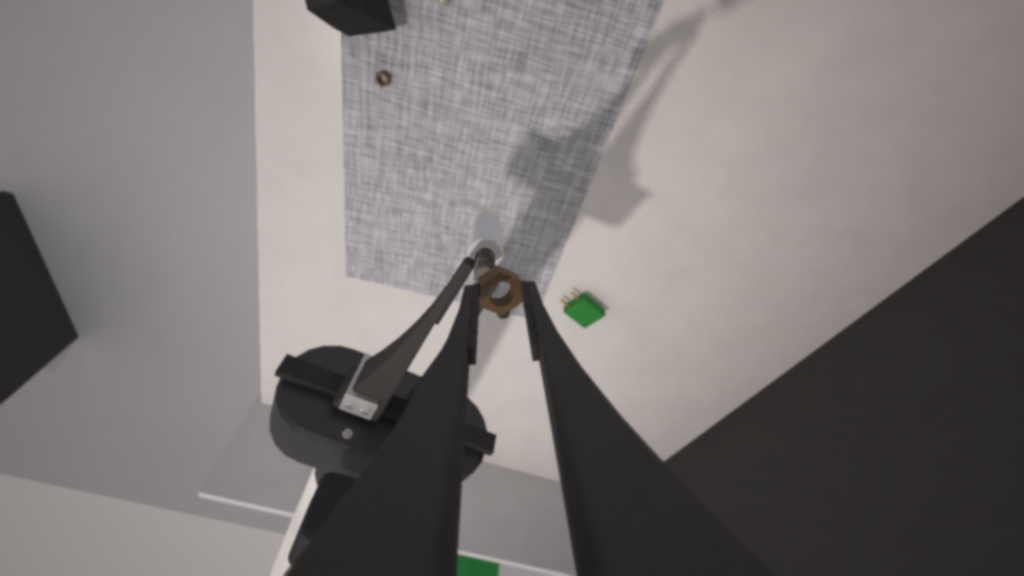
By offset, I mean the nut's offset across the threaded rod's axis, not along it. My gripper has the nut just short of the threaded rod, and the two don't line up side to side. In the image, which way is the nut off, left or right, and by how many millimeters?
Right, 4.4 mm
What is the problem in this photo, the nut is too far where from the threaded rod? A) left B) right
B
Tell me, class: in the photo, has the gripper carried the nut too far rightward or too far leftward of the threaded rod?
It has carried it too far rightward.
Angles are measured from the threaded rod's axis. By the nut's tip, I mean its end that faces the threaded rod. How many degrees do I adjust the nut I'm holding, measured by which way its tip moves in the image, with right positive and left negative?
9°
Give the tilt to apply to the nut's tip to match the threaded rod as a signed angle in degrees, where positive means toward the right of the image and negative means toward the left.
+9°
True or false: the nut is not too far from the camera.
True
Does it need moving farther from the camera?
Yes.
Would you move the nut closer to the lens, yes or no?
No
